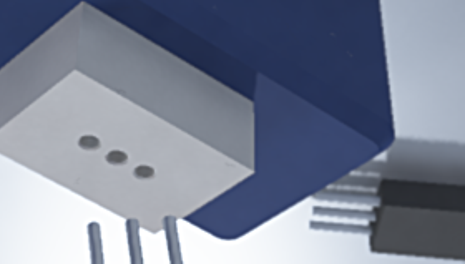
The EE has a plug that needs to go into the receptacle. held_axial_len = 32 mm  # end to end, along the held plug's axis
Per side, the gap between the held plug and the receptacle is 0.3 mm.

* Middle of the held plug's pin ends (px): [131, 222]
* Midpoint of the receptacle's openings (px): [117, 158]
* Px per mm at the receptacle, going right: 10.0
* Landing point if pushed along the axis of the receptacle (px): [137, 133]
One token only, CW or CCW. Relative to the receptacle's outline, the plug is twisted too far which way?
CCW
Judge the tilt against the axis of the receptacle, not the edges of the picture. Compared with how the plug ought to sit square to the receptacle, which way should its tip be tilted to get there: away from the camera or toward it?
Toward it
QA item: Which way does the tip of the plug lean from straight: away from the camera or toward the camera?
The tip leans 4° away from the camera.
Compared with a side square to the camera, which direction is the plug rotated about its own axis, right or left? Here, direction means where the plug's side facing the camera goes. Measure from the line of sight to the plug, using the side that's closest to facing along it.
Right
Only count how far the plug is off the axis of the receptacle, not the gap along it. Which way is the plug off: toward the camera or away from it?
Toward the camera, 4.1 mm.
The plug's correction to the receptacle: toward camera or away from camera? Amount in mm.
Away from camera, 4.1 mm.
